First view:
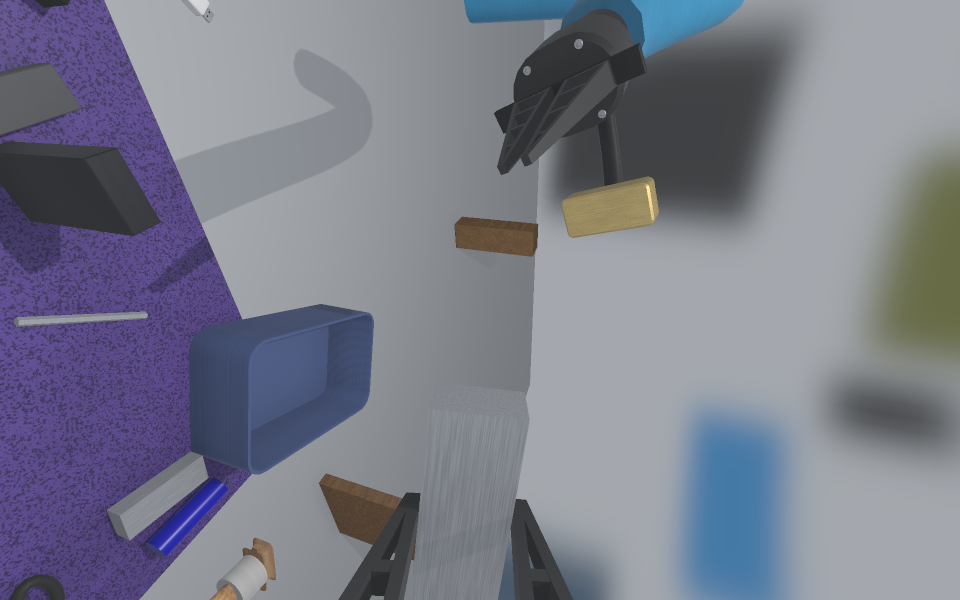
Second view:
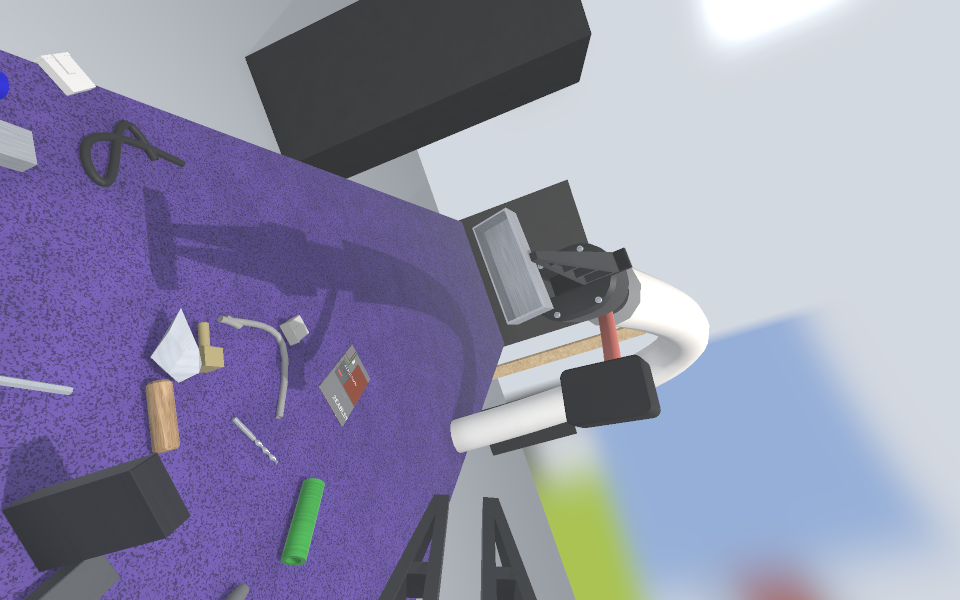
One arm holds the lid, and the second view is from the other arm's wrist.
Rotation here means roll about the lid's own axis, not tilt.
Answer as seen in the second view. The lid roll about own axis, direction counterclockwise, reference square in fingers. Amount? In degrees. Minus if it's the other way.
3
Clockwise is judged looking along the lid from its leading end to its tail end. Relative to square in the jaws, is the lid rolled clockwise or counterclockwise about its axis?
Counterclockwise
